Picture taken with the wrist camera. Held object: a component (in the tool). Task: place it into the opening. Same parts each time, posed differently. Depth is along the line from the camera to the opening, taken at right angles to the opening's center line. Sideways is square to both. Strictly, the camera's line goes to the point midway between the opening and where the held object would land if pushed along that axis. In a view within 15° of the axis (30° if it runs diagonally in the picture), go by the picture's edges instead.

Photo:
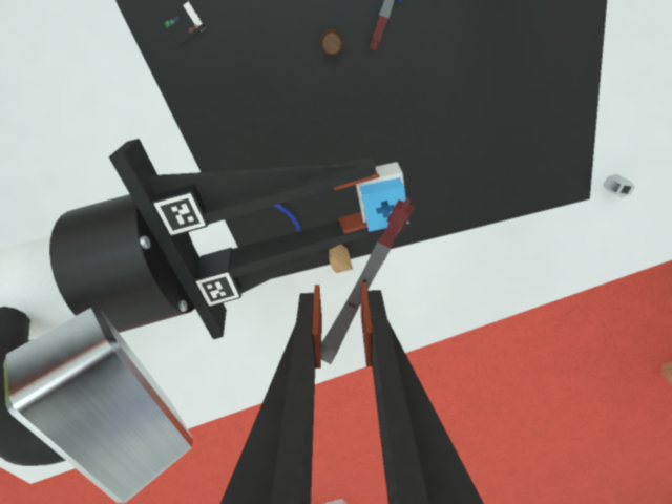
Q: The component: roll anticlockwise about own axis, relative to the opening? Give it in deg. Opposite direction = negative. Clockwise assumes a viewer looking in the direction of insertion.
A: -28
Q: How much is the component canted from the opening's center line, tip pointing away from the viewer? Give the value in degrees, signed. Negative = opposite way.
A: -3
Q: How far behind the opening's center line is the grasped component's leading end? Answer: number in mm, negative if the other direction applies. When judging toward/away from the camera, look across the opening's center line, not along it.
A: -4.5
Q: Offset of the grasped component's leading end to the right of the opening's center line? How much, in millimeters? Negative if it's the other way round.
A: +8.3
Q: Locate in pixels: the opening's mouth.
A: (385, 209)
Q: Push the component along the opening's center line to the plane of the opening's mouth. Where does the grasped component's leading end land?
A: (401, 193)

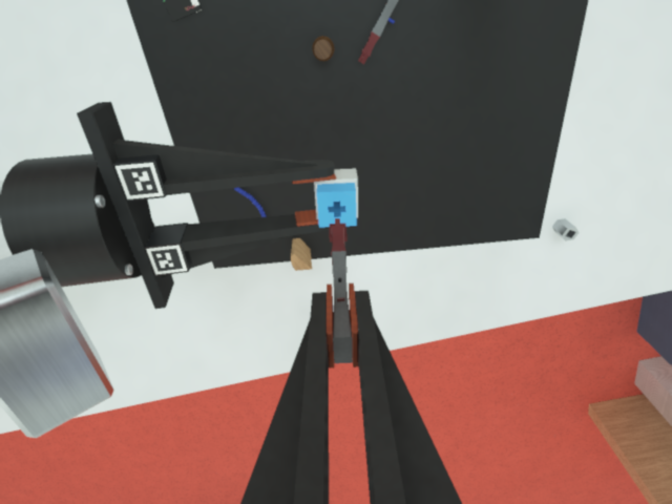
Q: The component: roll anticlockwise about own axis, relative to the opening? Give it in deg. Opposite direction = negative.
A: 0
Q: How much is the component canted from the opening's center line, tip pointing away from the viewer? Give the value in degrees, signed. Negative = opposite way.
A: 0
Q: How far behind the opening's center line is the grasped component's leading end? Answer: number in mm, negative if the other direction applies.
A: 0.0
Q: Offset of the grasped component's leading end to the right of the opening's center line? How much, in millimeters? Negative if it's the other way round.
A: 0.0
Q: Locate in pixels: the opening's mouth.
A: (337, 209)
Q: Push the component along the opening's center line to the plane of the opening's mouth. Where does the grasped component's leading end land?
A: (337, 209)
